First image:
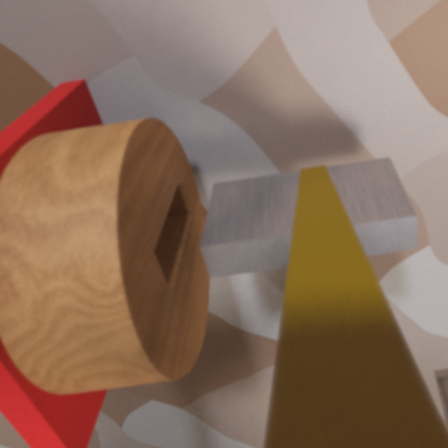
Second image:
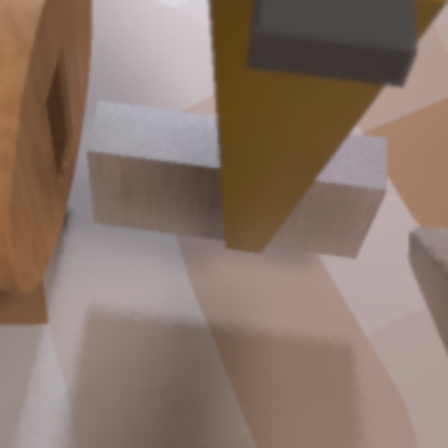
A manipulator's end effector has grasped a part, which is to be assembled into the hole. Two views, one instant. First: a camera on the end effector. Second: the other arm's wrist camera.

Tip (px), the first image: [212, 227]
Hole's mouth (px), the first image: [176, 230]
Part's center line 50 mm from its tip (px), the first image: [377, 202]
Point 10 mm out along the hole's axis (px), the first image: [210, 225]
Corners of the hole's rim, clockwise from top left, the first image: [180, 181], [191, 213], [170, 287], [156, 252]
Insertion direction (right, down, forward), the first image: [-0.99, 0.15, 0.04]
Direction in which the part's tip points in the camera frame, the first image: [-0.99, 0.15, 0.04]
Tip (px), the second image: [95, 165]
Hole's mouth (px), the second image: [60, 120]
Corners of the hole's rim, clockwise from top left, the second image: [61, 50], [72, 135], [60, 183], [47, 101]
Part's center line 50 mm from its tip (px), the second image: [334, 196]
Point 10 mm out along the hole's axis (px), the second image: [108, 126]
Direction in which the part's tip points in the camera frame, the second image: [-0.99, -0.12, 0.05]
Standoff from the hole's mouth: 8.2 mm
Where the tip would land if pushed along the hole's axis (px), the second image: [57, 159]
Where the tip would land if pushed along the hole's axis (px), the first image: [185, 230]

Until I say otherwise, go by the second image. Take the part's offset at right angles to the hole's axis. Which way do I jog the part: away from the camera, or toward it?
toward

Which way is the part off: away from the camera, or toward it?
away
